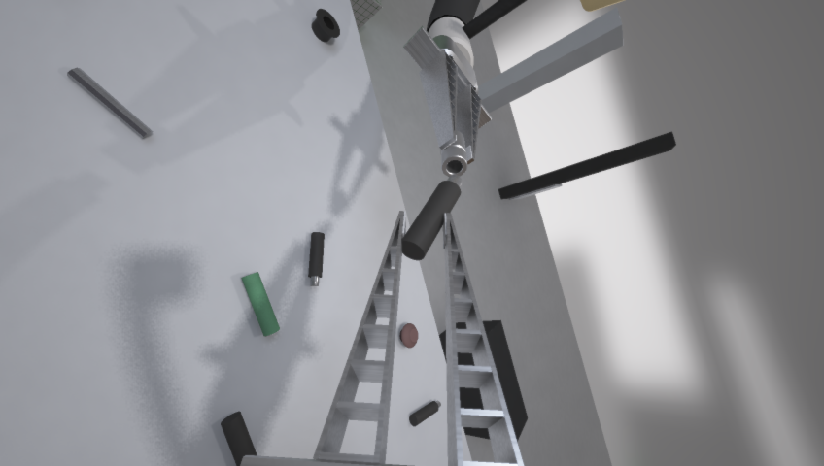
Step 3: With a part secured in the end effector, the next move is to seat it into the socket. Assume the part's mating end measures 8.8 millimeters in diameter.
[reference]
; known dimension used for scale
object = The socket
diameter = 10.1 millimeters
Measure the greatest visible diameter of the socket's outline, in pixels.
16 px
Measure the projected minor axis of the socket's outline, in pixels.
13 px
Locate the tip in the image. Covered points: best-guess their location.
[455, 180]
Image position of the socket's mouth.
[454, 167]
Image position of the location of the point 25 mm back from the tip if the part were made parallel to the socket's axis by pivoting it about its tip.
[457, 209]
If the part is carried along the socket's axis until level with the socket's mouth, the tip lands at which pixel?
[454, 167]
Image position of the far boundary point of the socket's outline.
[454, 173]
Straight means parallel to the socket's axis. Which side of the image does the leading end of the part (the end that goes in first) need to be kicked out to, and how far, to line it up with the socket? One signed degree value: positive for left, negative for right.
23.8°
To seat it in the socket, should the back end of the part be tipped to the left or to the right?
right
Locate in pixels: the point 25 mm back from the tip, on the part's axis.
[438, 206]
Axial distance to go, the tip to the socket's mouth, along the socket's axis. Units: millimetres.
13.0 mm
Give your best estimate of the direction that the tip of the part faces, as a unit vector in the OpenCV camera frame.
[0.45, -0.69, 0.57]
